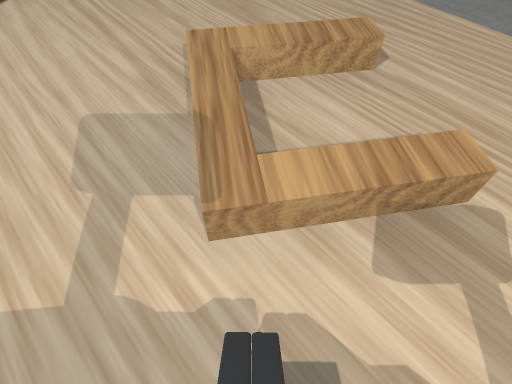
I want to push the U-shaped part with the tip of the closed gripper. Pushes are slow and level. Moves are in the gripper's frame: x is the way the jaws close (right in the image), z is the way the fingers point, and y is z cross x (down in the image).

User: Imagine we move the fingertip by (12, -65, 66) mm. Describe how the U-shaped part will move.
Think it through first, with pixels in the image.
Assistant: The push goes from (251, 351) to (275, 157).
In the image, it goes mostly up.
The center of mass is at (284, 106). Projected to the push's height, it's at (285, 97).
The push's line passes through the center of mass.
Pushing up, through the center of mass, slides it with almost no turn.
Answer: It slides along with almost no turn.

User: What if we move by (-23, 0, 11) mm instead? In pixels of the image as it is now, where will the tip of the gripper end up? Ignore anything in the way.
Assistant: (191, 332)
